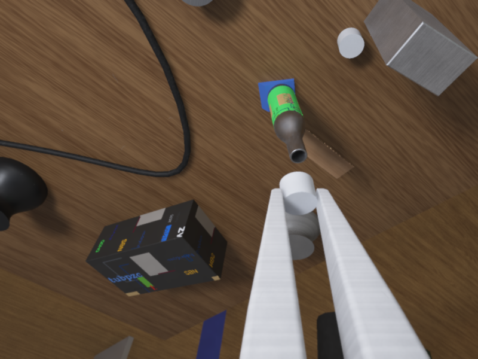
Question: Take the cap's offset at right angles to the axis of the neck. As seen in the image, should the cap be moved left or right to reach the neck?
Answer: Right

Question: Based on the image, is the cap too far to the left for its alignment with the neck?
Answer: Yes

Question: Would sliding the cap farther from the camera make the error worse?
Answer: No

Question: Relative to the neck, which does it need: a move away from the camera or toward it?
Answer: away
